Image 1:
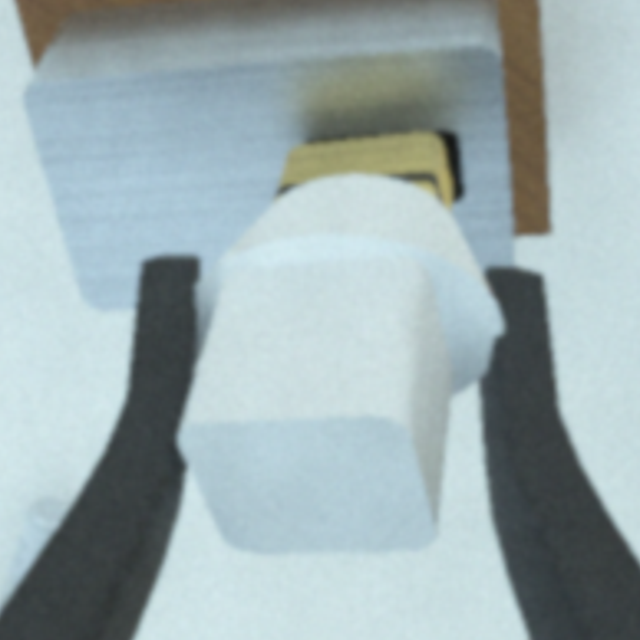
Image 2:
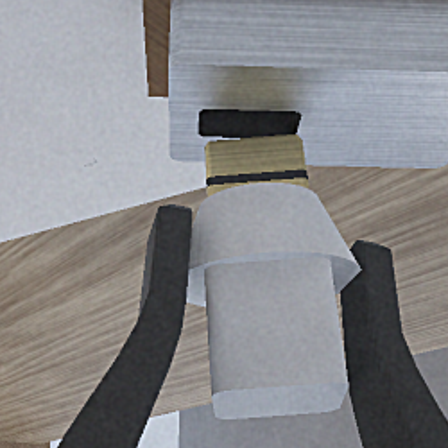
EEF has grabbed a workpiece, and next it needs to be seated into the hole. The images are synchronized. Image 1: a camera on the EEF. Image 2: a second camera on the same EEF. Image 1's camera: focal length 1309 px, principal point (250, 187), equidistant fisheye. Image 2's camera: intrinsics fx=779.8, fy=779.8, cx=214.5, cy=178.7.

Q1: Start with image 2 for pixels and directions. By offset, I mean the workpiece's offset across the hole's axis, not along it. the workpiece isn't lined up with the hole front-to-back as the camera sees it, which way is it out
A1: back, away from the camera
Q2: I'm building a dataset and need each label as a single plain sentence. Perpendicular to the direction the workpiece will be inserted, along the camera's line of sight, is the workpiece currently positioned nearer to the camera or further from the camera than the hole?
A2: It is positioned further from the camera.
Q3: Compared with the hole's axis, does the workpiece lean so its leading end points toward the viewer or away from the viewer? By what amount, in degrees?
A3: Away, 3°
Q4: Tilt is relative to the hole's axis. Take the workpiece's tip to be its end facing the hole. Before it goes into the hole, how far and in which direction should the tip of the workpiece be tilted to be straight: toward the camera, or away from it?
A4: 3° toward the camera
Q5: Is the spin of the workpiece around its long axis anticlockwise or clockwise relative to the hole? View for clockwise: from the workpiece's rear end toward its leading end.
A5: Anticlockwise
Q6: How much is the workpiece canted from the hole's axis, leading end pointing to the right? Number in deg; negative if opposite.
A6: -4
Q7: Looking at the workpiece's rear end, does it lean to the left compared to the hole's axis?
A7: No
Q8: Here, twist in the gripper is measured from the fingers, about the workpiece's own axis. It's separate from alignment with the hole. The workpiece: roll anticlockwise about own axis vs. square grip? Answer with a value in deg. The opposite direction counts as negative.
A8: 16
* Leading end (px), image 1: (370, 170)
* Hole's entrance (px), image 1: (383, 171)
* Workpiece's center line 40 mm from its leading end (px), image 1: (320, 435)
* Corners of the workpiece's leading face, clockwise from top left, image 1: (289, 146), (436, 131), (450, 195), (308, 208)
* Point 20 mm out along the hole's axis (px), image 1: (375, 276)
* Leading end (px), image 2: (253, 150)
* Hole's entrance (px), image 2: (248, 124)
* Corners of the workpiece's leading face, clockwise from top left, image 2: (206, 141), (299, 133), (297, 159), (208, 166)
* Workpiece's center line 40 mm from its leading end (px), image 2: (274, 361)
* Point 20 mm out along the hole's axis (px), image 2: (249, 224)
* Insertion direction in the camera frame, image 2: [0.01, -0.90, 0.43]
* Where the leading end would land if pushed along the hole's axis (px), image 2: (252, 132)
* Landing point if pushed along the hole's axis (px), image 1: (372, 152)
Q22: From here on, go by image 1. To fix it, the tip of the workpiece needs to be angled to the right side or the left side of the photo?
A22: It needs to be angled to the left side.
